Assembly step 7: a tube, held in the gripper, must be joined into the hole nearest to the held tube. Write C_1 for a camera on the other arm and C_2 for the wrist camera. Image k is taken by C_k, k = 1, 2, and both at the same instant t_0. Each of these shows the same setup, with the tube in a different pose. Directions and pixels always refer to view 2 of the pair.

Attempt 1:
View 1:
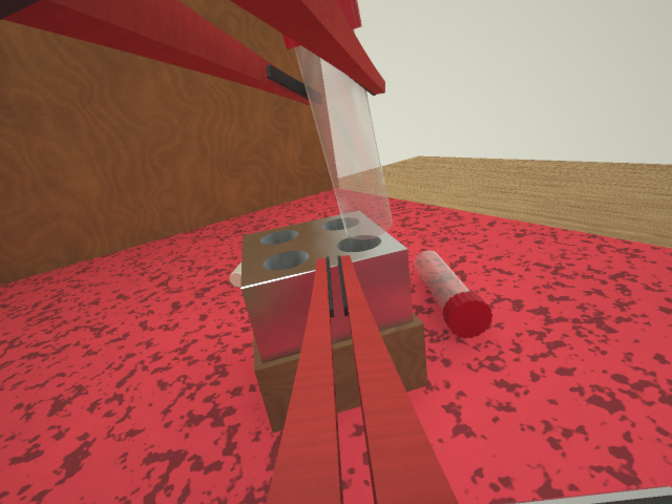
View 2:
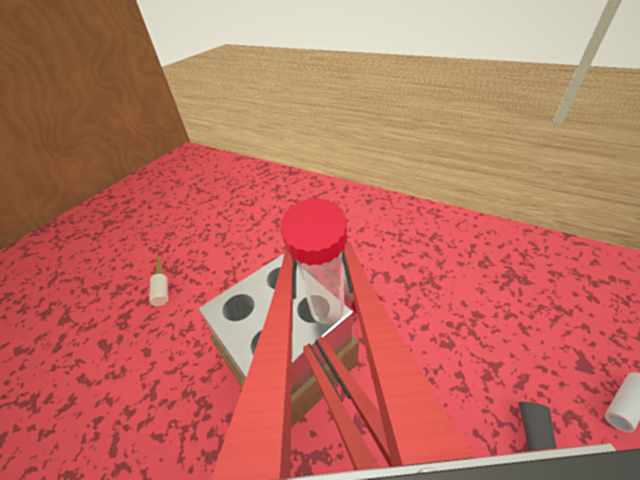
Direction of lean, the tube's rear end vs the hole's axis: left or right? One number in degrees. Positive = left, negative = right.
2

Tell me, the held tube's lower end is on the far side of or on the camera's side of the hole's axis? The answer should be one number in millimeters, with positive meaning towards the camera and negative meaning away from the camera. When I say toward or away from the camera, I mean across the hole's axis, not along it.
9

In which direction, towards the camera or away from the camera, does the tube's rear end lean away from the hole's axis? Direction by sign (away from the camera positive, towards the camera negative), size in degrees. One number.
-11

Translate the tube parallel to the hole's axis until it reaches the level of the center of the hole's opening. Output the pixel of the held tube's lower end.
(328, 317)

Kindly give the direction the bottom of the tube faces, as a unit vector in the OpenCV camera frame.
[0.08, 0.57, 0.82]

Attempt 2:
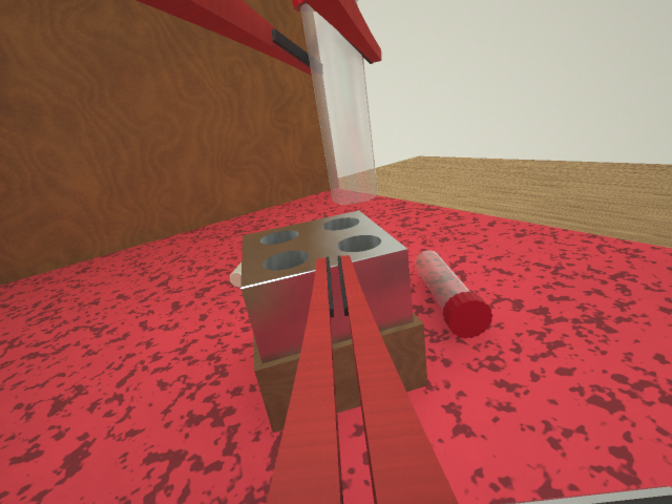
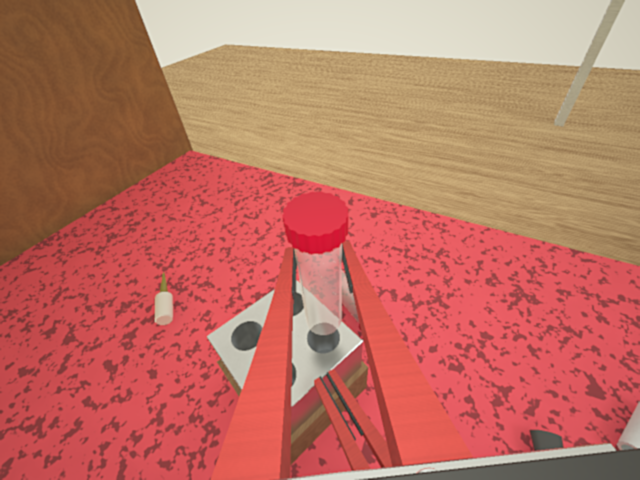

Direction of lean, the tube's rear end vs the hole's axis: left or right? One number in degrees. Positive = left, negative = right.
-1

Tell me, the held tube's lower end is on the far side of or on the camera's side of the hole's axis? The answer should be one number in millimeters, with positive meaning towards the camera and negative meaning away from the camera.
1

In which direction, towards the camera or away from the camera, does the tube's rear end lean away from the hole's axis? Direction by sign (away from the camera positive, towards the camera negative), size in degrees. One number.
-3

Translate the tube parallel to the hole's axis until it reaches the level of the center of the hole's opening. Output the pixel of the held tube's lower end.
(325, 338)

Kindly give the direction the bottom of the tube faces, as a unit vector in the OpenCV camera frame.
[0.05, 0.68, 0.73]

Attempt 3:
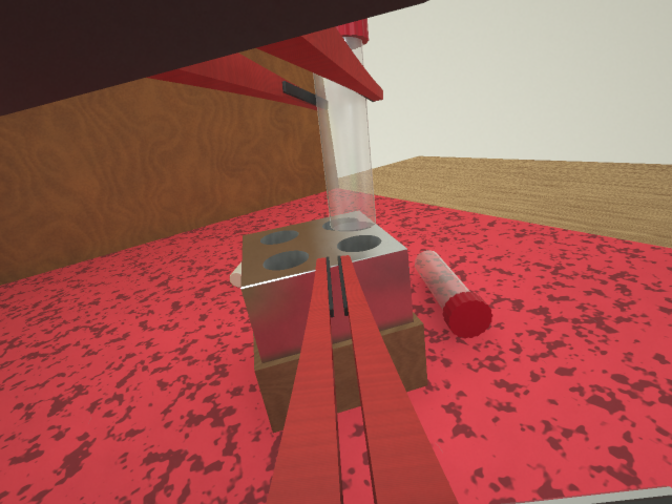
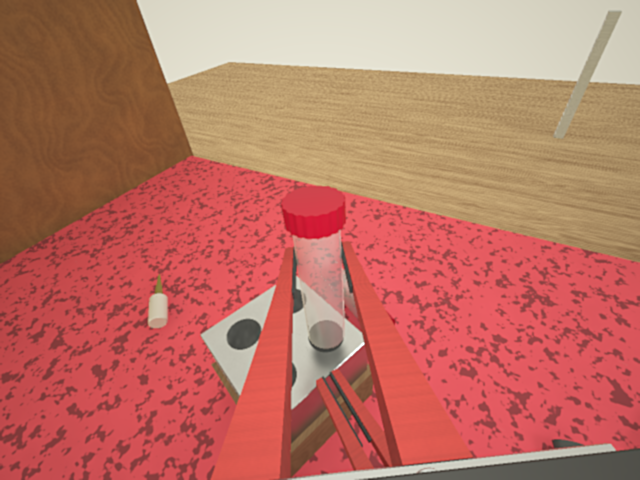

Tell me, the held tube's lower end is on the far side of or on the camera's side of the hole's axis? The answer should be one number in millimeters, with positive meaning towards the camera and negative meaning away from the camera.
6

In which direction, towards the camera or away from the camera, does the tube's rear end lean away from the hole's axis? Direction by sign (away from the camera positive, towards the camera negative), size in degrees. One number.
6

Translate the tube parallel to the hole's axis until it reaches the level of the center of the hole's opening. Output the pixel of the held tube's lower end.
(327, 343)

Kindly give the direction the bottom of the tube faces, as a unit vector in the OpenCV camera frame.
[0.08, 0.81, 0.58]

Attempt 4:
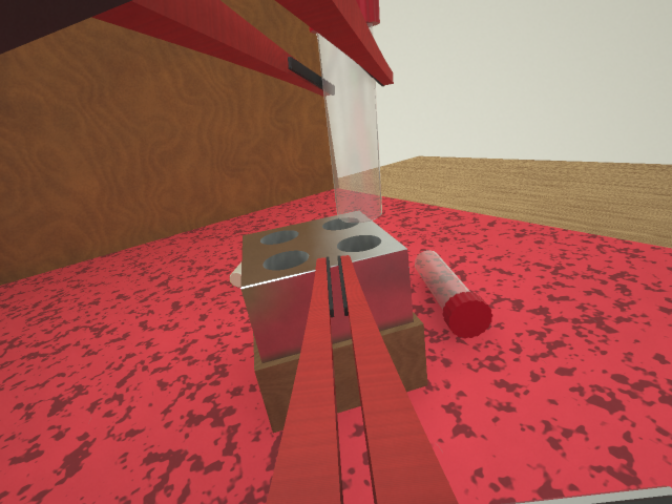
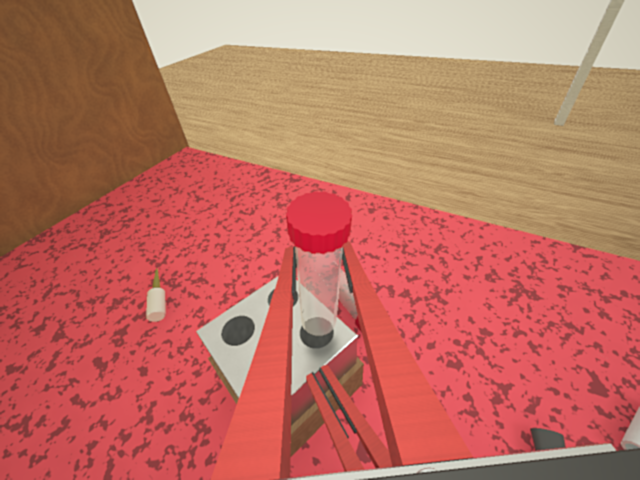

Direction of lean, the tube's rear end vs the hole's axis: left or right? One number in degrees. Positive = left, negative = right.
-4

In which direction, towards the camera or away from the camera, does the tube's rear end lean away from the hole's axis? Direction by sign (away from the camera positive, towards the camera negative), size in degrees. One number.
-3

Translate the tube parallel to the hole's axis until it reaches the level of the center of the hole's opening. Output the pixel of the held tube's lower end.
(320, 331)

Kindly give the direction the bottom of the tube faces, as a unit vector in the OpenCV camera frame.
[-0.01, 0.69, 0.73]

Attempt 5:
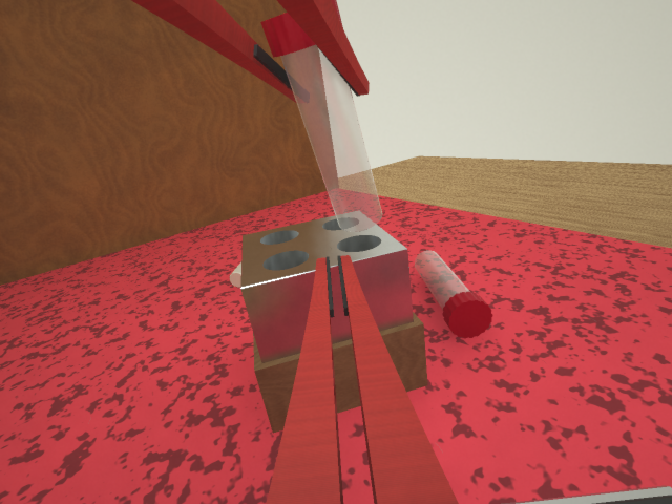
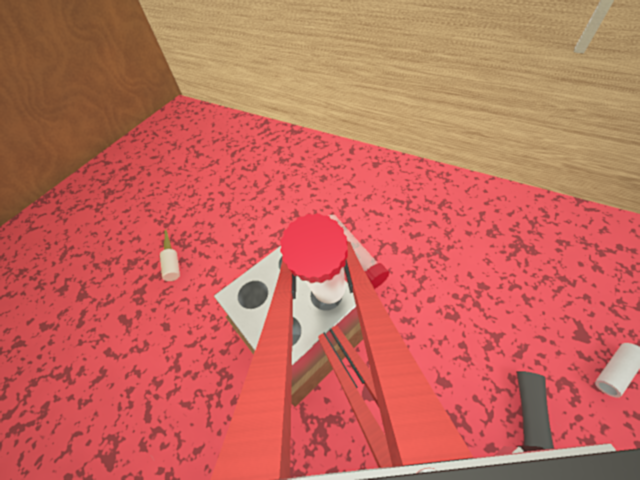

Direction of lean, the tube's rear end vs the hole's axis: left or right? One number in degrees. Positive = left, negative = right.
3

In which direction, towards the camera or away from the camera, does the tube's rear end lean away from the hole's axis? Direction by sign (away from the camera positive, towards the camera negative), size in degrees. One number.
-15

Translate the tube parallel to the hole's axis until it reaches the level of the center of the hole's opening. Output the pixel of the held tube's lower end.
(330, 295)

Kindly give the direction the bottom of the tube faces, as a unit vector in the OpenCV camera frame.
[0.10, 0.34, 0.94]

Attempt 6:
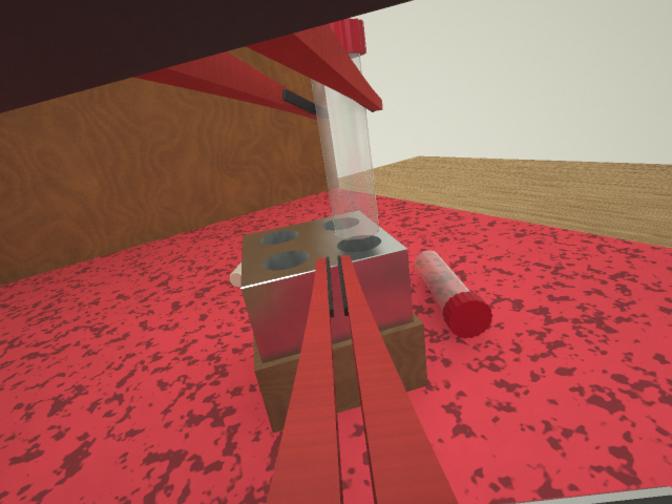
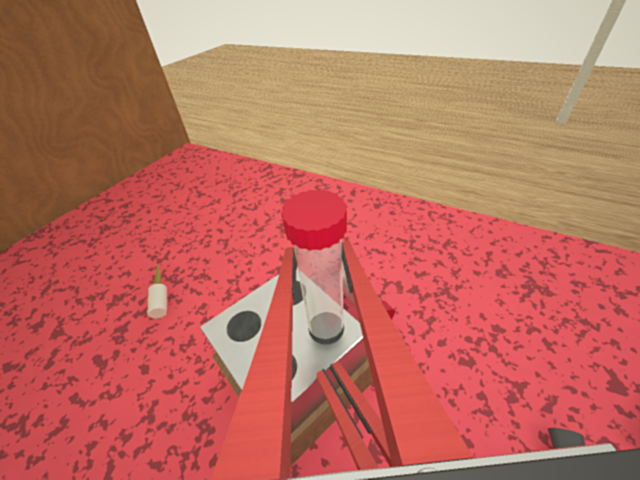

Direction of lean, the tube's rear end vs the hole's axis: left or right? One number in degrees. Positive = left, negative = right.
0

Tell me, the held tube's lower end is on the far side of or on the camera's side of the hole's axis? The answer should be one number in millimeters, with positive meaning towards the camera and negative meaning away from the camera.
0

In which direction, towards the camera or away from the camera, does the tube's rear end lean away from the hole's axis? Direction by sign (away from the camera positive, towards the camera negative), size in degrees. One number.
0

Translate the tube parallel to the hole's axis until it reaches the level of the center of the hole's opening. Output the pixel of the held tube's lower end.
(326, 327)

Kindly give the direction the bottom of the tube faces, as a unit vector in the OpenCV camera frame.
[0.07, 0.72, 0.69]
